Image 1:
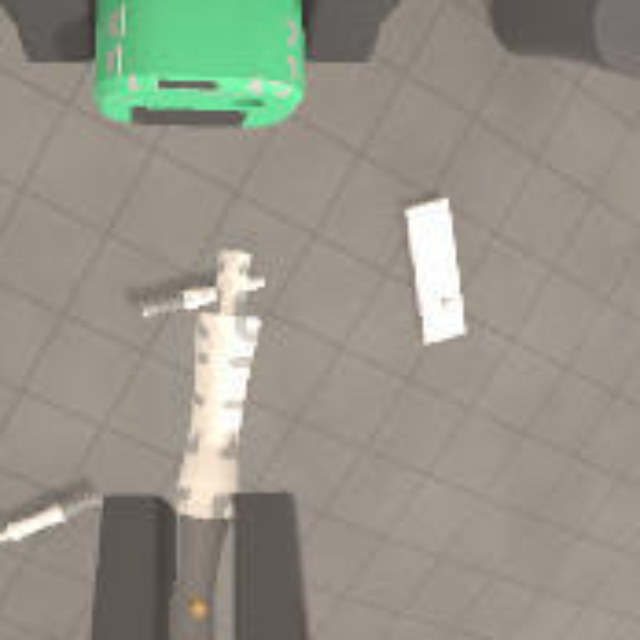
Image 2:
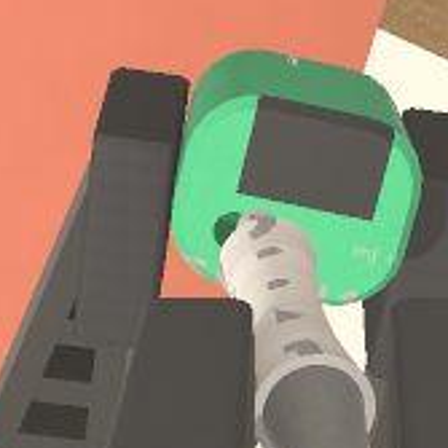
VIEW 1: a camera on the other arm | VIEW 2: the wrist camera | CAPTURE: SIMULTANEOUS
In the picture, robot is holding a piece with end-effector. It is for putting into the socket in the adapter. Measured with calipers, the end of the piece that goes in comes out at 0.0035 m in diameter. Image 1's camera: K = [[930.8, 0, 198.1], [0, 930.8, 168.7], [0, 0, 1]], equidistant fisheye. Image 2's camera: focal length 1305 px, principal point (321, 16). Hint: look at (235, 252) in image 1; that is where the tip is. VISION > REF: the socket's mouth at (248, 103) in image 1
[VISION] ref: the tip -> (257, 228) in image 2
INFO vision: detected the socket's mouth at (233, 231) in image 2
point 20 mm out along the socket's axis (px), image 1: (246, 286)
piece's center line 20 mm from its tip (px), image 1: (215, 426)
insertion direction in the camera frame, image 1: [0.02, -0.98, 0.17]
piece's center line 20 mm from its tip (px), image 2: (291, 338)
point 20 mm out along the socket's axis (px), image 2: (234, 325)
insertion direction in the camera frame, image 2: [-0.07, -0.22, 0.97]
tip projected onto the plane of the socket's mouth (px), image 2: (253, 165)
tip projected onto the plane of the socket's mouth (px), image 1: (237, 117)
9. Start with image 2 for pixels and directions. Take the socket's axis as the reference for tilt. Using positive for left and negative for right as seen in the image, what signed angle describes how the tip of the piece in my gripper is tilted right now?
6°
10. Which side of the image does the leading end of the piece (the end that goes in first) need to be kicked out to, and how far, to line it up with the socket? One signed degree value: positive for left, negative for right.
-6°
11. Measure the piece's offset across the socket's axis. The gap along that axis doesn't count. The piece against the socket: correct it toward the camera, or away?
away
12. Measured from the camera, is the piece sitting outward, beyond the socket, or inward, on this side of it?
Inward
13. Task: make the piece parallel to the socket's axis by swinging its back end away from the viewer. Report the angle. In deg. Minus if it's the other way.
0
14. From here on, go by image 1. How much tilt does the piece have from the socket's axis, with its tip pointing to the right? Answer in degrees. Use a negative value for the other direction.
6
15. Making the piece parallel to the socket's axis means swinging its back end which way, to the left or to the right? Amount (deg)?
6° right
